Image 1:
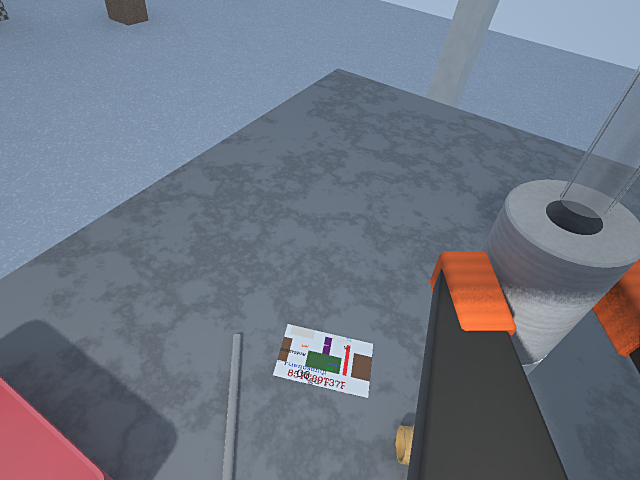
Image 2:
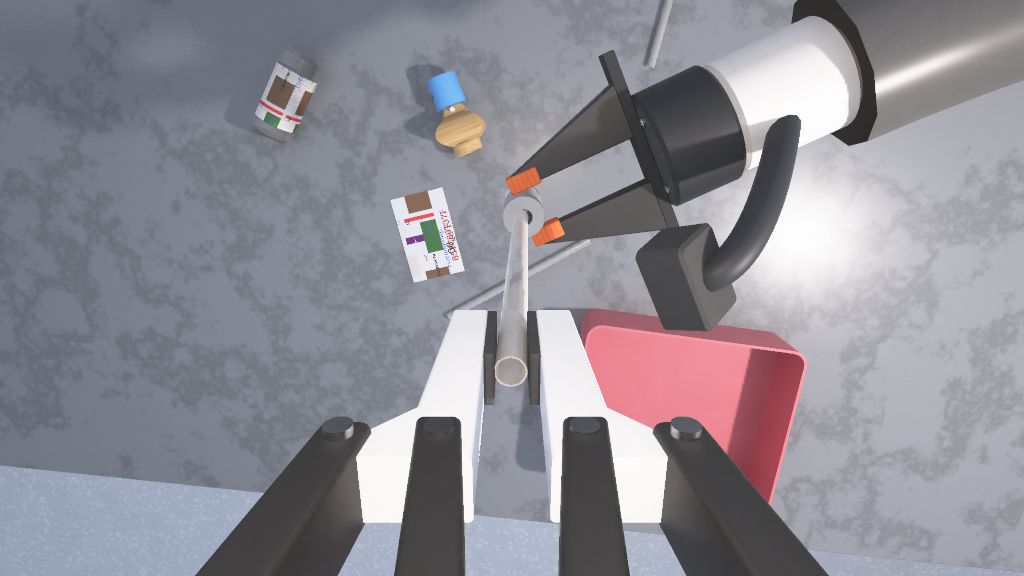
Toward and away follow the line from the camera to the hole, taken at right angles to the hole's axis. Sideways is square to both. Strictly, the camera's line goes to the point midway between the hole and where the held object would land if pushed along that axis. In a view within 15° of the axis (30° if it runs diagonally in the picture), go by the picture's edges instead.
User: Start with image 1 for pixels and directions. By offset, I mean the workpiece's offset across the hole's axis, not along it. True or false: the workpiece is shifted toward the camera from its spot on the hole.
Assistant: False
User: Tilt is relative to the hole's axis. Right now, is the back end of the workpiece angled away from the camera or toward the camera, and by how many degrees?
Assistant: Away from the camera, 2 degrees
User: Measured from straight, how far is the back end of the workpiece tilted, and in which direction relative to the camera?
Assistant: 2°, away from the camera
